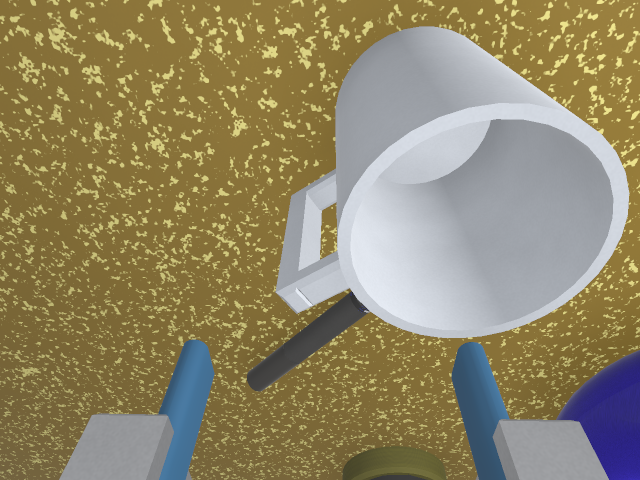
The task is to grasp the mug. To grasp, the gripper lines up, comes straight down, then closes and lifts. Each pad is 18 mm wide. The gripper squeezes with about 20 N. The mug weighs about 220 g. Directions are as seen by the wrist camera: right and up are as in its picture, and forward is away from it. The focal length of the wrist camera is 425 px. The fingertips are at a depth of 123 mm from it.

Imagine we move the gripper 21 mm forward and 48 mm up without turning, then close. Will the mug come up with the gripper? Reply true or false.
true
